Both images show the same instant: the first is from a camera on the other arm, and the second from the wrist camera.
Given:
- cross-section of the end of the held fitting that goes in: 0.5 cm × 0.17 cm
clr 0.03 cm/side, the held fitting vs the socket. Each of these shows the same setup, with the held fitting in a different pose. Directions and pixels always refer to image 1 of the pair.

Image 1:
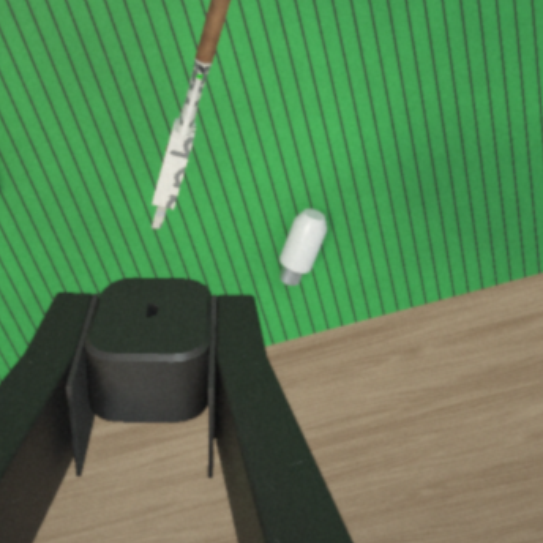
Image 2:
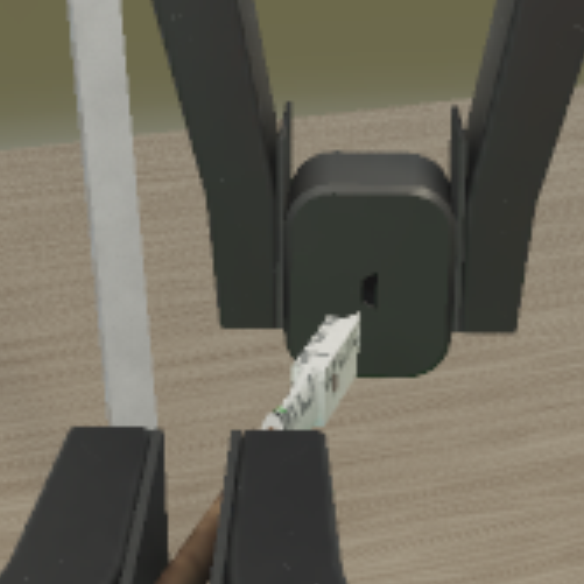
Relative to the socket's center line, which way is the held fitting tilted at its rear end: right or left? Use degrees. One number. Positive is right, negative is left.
15
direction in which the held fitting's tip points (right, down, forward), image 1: [-0.28, 0.89, 0.36]
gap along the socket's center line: 23.0 mm

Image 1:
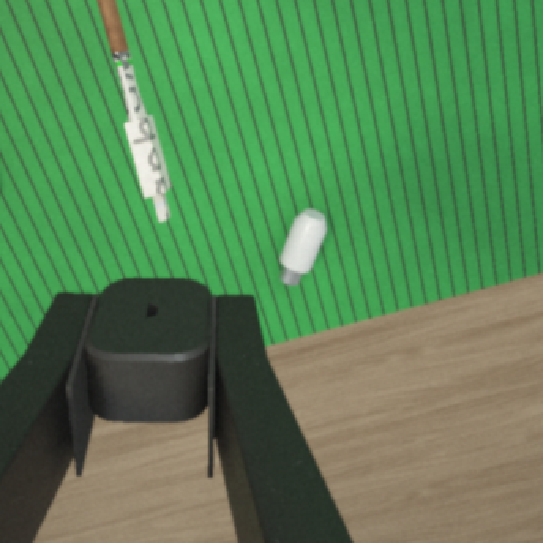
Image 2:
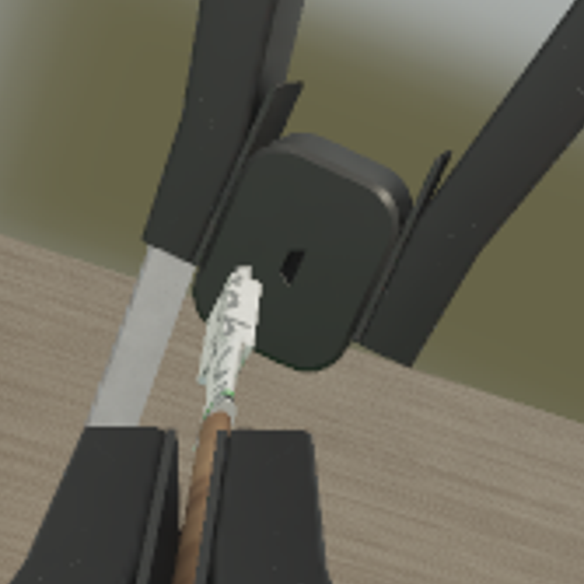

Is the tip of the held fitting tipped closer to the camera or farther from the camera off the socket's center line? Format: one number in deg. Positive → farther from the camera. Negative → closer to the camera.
-15

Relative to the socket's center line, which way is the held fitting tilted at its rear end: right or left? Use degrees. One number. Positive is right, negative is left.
-14
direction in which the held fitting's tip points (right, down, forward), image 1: [0.24, 0.96, 0.14]
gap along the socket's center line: 22.5 mm

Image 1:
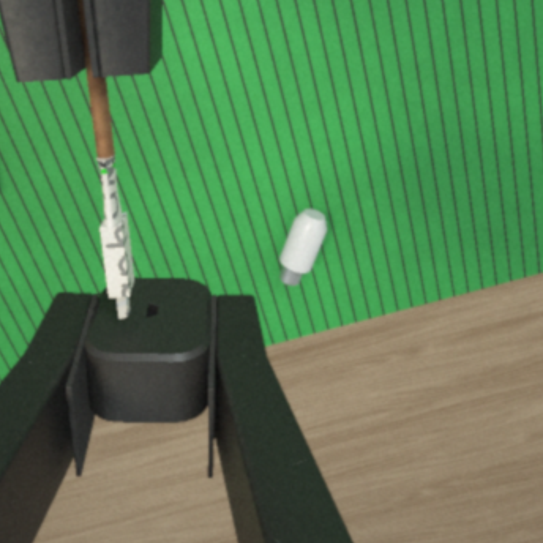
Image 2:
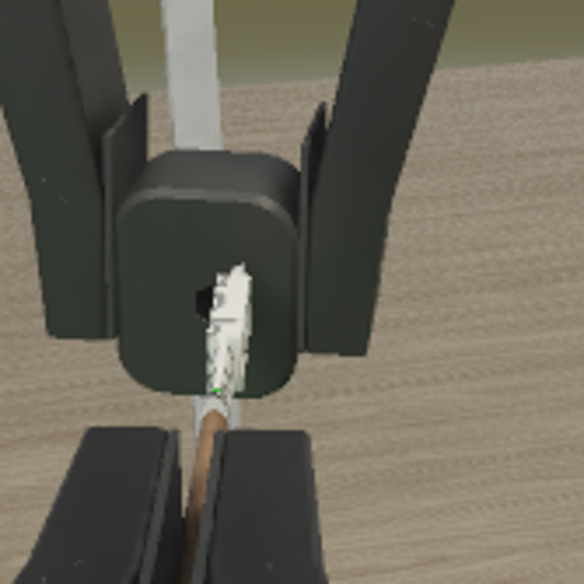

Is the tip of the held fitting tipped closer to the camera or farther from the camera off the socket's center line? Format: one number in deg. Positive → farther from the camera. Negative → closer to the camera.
-6

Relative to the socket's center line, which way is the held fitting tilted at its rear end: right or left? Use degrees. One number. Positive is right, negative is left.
-4
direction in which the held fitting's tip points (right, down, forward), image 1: [0.06, 0.95, 0.29]
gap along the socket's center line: 2.6 mm

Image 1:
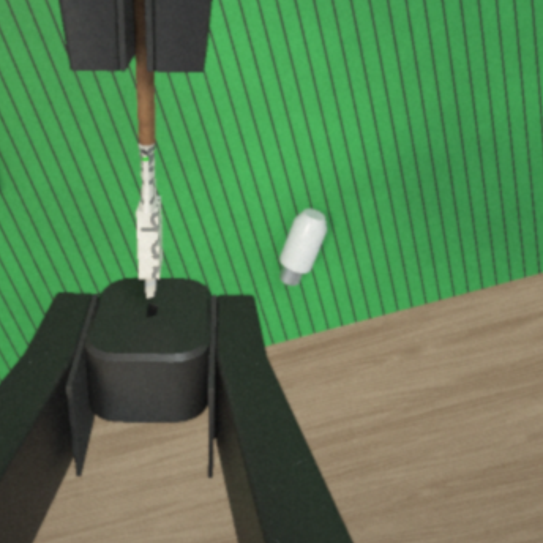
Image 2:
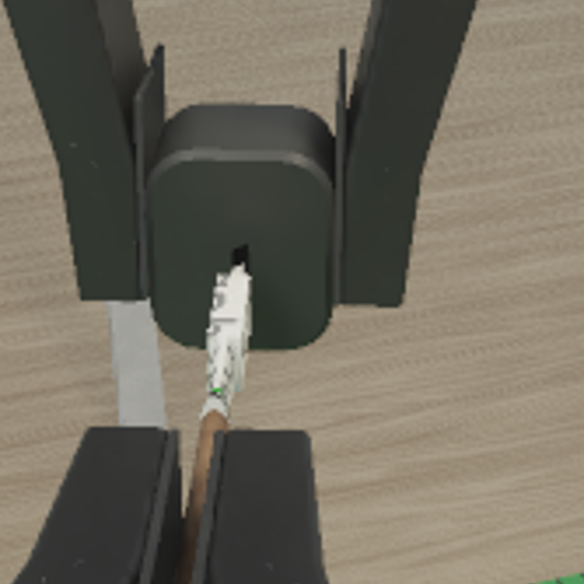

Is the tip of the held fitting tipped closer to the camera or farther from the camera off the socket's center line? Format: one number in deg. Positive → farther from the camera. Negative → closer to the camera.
0

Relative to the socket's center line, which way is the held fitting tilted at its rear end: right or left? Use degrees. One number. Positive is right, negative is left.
0
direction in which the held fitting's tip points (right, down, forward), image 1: [-0.02, 0.93, 0.38]
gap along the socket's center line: 4.5 mm

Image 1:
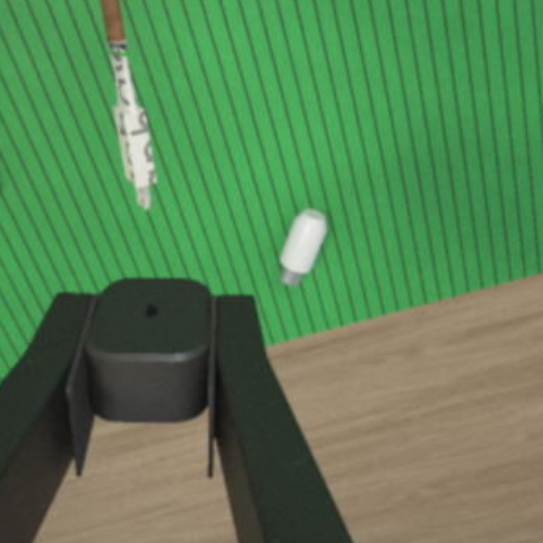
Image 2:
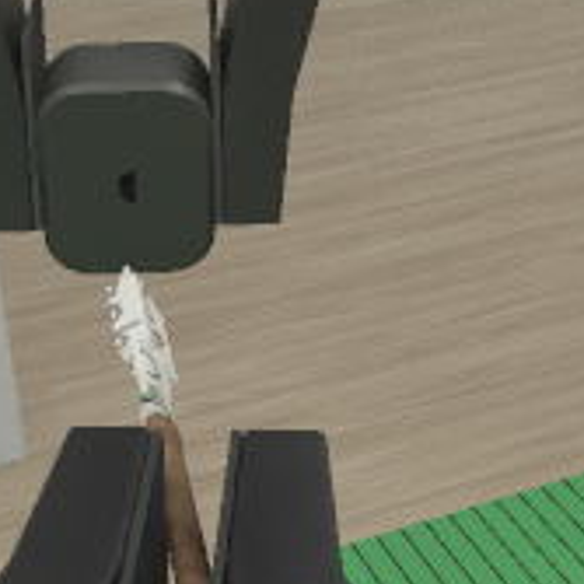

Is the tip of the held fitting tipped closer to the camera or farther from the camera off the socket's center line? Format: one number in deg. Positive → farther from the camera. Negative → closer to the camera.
-1

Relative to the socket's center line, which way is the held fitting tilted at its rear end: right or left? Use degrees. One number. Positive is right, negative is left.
-7
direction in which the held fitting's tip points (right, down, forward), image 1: [0.11, 0.92, 0.37]
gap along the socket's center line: 24.2 mm

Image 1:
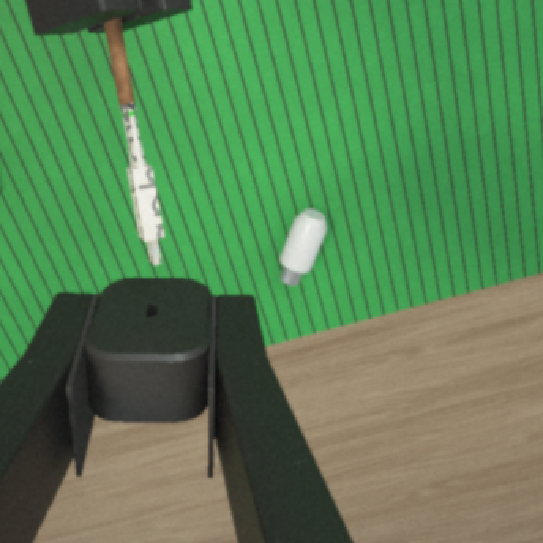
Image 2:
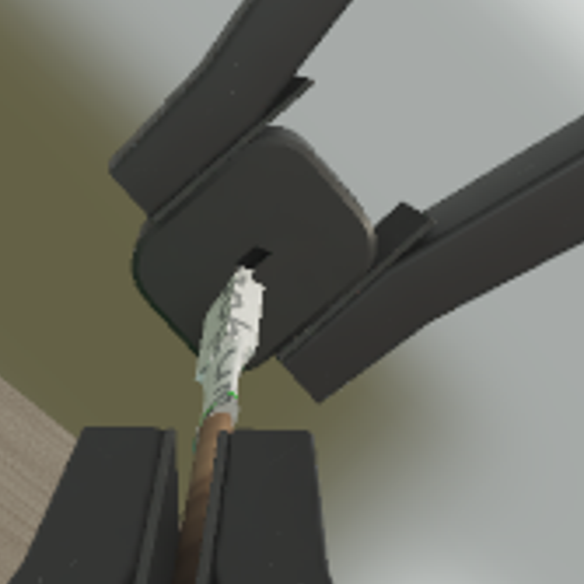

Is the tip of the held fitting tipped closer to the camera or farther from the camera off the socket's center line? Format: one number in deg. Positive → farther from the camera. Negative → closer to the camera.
-18

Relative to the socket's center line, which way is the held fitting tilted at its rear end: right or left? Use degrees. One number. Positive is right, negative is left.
-9
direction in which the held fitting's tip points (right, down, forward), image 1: [0.17, 0.98, 0.10]
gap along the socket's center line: 10.7 mm
